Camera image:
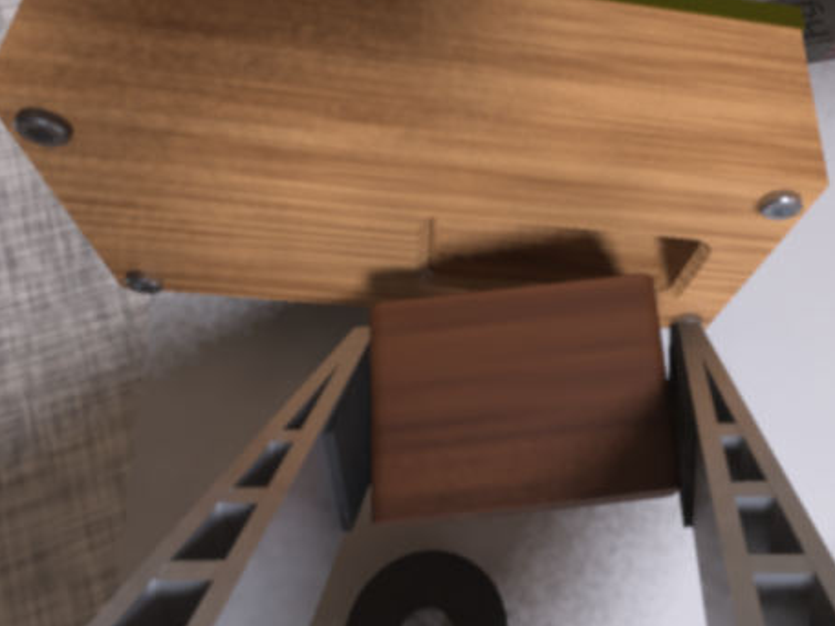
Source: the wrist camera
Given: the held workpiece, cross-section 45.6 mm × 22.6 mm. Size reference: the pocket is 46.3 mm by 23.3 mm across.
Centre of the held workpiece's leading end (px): (517, 307)
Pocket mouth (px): (560, 264)
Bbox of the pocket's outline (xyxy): [426, 219, 706, 301]
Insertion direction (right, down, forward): [-0.01, -0.87, 0.49]
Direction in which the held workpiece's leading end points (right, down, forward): [-0.11, -0.93, 0.36]
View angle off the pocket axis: 62.9°
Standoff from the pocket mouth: 8.7 mm
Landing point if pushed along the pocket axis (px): (519, 261)
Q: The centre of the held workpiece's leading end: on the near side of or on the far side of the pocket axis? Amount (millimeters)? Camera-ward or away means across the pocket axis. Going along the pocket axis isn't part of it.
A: 0.8 mm to the near side
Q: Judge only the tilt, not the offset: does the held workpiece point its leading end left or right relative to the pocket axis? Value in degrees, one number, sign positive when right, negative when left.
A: -6.3
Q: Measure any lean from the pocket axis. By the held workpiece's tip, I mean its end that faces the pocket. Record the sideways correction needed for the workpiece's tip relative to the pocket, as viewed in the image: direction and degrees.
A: Right, 6.3°
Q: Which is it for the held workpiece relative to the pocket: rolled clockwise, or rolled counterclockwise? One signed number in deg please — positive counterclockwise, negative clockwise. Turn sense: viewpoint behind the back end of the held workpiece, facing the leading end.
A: 12.9
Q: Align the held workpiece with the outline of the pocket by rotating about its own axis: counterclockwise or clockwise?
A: Clockwise
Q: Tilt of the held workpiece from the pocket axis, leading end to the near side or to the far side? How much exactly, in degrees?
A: 7.2° to the near side
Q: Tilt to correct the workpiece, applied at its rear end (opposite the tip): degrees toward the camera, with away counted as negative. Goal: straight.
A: 7.2°
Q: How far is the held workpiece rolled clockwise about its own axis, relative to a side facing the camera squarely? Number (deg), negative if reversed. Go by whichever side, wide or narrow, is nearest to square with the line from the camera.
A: -4.5
